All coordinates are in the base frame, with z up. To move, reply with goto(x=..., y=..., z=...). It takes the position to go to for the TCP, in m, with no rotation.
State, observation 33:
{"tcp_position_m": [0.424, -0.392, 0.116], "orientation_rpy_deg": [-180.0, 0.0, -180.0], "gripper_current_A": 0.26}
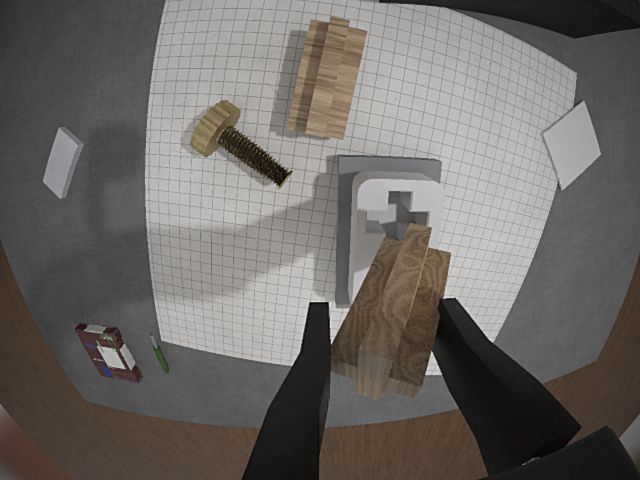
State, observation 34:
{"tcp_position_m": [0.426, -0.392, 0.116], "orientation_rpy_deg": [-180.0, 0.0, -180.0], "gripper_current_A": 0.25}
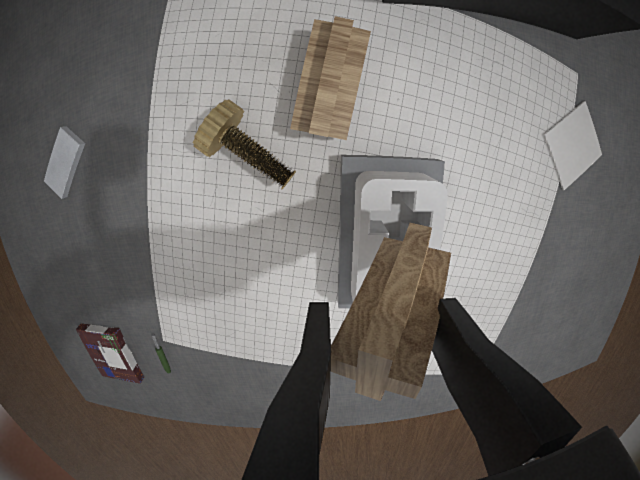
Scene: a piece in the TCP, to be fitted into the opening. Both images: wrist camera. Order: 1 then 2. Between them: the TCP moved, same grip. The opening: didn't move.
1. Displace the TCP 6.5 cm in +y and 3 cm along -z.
goto(x=0.426, y=-0.327, z=0.086)
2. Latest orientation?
[-180.0, 0.0, -180.0]
